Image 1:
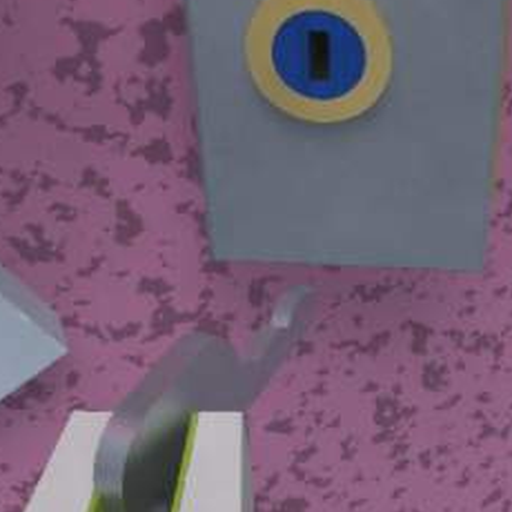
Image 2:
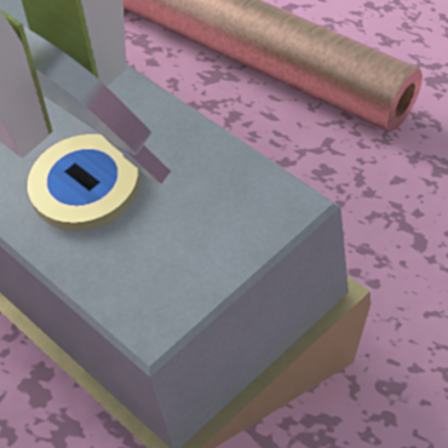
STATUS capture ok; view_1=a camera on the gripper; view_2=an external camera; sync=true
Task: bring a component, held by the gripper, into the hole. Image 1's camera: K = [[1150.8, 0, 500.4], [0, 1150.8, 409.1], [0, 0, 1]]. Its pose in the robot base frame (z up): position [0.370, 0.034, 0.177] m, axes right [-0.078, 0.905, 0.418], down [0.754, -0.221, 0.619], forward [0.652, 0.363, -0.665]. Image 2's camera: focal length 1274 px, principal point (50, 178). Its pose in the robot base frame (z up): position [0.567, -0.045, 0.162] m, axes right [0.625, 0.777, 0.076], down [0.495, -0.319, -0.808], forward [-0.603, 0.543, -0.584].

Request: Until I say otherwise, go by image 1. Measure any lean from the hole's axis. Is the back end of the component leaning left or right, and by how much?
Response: Left, 20°

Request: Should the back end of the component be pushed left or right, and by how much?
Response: Right, 20°

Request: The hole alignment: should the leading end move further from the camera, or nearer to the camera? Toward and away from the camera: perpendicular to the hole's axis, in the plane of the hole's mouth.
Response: nearer

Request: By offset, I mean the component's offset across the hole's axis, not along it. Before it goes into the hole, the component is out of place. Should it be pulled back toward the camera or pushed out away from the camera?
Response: Pulled back
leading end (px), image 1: (309, 293)
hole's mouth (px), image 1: (319, 56)
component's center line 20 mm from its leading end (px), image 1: (239, 382)
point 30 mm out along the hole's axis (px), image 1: (298, 167)
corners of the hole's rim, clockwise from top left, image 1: (307, 30), (328, 31), (329, 81), (309, 80)
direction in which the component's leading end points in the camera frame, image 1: [0.31, -0.62, 0.72]
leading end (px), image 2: (158, 174)
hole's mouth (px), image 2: (82, 177)
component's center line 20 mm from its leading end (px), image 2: (101, 120)
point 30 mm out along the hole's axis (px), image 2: (41, 55)
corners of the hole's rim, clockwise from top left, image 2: (63, 171), (75, 162), (101, 182), (89, 192)
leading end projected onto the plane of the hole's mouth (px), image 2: (178, 253)
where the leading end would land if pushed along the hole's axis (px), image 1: (321, 213)

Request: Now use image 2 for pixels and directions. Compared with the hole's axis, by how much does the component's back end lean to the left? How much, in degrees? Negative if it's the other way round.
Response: 17

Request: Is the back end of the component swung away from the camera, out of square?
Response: No

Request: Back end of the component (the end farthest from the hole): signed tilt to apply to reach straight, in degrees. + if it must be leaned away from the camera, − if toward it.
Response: 12°
